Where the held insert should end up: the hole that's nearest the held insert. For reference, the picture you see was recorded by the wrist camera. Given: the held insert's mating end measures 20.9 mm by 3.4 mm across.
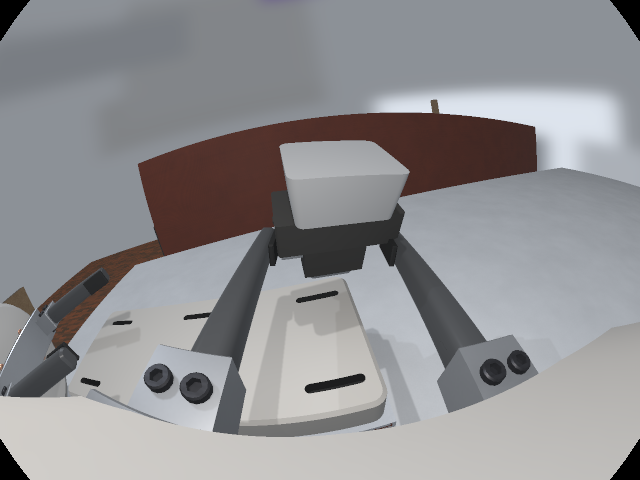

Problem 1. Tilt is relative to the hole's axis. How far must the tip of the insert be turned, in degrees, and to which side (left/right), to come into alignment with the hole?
8.4 degrees, right
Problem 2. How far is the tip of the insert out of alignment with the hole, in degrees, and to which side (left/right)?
8.4 degrees, left
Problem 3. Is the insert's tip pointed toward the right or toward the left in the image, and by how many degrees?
Toward the left, 8.4°
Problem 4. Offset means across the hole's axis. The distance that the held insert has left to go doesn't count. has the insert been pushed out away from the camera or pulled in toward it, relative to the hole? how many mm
pushed out away from the camera, 3.5 mm
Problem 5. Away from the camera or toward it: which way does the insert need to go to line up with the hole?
toward
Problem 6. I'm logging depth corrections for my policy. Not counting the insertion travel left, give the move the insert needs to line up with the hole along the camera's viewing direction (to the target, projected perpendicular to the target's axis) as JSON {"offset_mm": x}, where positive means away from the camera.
{"offset_mm": -3.5}
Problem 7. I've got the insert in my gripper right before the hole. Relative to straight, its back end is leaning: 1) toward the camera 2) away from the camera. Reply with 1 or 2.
1
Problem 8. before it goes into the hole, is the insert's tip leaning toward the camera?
no
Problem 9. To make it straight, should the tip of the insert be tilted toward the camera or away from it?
The tip should be tilted 14.9° toward the camera.
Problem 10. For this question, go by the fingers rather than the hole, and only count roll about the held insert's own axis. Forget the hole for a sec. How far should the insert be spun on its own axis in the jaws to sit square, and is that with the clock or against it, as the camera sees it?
11.8 degrees with the clock
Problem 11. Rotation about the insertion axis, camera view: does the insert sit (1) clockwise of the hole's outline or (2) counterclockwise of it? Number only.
2
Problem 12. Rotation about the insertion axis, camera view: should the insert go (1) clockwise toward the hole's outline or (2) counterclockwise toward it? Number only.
1
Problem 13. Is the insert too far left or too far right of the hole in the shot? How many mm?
Right, 8.5 mm
